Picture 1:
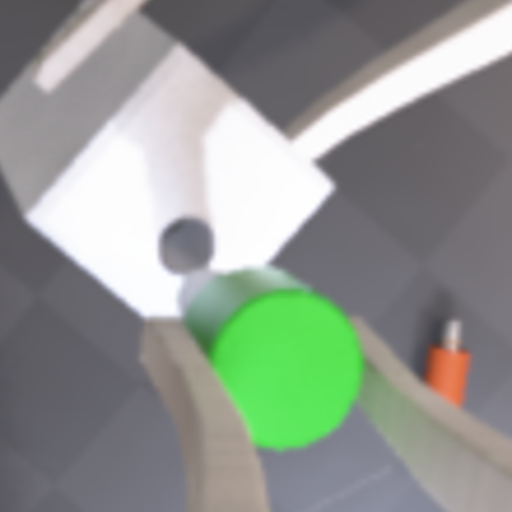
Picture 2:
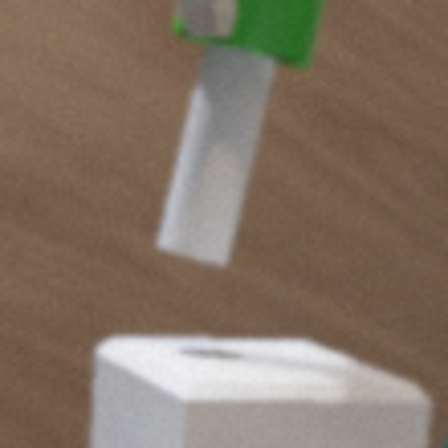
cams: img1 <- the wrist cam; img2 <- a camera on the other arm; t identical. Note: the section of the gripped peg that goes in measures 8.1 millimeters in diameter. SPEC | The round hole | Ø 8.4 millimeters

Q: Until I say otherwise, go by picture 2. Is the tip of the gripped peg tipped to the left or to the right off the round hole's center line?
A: left

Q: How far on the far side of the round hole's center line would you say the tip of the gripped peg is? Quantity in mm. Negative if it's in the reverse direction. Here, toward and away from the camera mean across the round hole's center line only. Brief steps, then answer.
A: Picture 2: tip at (192, 253), round hole at (210, 353)
Picture 1: tip at (207, 299), round hole at (186, 247)
Let g be the gap along the axis, d the offset away from picture 2's camera, and s the offset to the right in picture 2
s ≈ -2.7 mm
In picture 2 it looks 11.3 mm out along the axis: 0.99 g + 0.15 d = 11.3
In picture 1 it looks -1.9 mm across the axis (right is positive): -0.98 d + 0.21 s = -1.9
Solving: g = 11.2 mm, d = 1.4 mm
Answer: 1.4

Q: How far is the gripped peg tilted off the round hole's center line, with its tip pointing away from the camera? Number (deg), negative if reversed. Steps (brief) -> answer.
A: If it were straight, the gripped peg would be seen about 86° from end-on
It's seen about 84° from end-on
Its back end leans 86 - 84 = 2° nearer to the camera, so its tip points further from the camera
Answer: 2

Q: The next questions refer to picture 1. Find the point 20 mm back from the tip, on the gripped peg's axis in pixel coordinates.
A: (242, 330)

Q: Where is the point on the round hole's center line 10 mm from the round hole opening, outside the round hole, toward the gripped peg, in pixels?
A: (206, 273)

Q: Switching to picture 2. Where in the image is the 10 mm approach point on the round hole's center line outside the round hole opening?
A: (215, 267)

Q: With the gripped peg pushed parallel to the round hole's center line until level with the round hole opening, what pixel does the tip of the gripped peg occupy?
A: (188, 349)

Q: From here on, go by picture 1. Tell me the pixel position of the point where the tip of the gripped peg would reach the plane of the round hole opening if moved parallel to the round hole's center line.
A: (184, 269)
